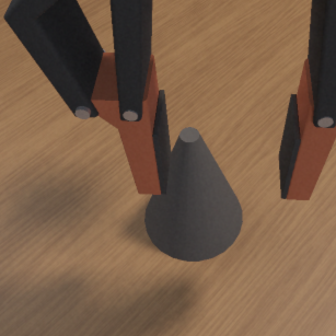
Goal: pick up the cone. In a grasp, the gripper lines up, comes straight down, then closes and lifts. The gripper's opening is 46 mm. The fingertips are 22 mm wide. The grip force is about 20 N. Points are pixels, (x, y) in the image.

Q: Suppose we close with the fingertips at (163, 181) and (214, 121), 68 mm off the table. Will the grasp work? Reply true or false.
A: true
